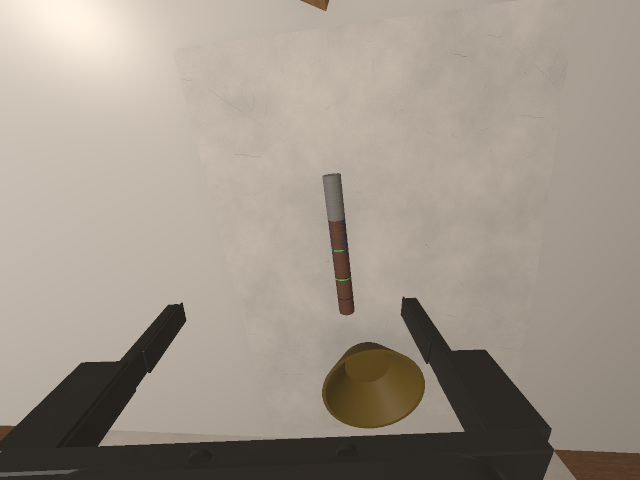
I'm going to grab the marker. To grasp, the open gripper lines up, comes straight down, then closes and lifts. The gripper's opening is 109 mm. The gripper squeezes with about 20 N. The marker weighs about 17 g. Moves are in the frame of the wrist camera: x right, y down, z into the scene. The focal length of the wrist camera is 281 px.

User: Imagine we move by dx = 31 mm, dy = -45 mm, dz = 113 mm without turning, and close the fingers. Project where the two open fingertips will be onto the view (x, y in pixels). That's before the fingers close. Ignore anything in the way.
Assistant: (279, 230) and (399, 227)

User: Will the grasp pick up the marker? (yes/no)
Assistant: no

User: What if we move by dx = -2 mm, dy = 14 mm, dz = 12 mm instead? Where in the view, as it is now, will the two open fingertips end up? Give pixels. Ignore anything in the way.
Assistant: (191, 331) and (391, 325)

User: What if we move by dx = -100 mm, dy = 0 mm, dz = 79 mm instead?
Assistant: (105, 286) and (246, 282)

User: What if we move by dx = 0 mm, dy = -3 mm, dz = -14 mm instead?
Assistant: (169, 312) and (410, 305)

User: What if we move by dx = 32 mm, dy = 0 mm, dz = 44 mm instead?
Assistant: (265, 294) and (429, 290)

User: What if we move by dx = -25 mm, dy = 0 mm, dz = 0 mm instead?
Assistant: (134, 311) and (352, 305)

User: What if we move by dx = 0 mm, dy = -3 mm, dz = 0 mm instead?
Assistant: (184, 305) and (401, 299)

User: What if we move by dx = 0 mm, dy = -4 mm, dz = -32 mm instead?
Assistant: (144, 323) and (425, 315)

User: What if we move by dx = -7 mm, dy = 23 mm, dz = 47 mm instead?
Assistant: (208, 328) and (370, 323)
